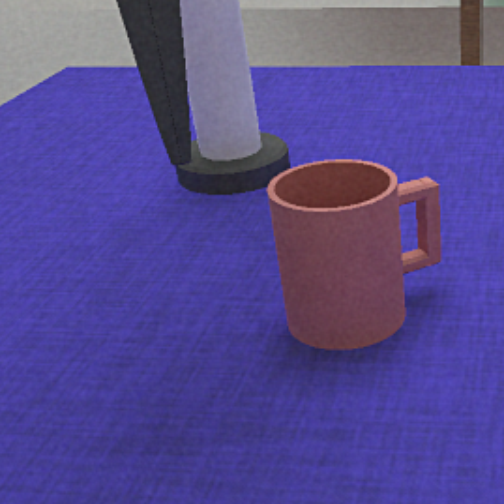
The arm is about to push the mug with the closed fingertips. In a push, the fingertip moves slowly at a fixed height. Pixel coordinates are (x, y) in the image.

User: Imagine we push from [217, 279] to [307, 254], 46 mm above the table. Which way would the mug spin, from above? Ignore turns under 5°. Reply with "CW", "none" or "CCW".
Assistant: none
